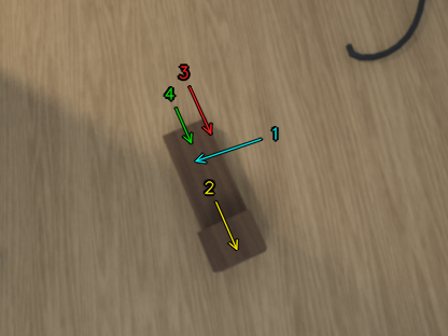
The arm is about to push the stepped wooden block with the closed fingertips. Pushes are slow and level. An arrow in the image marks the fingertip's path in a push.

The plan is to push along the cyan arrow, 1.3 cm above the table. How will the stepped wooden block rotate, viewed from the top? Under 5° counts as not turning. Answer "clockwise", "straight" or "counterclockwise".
counterclockwise
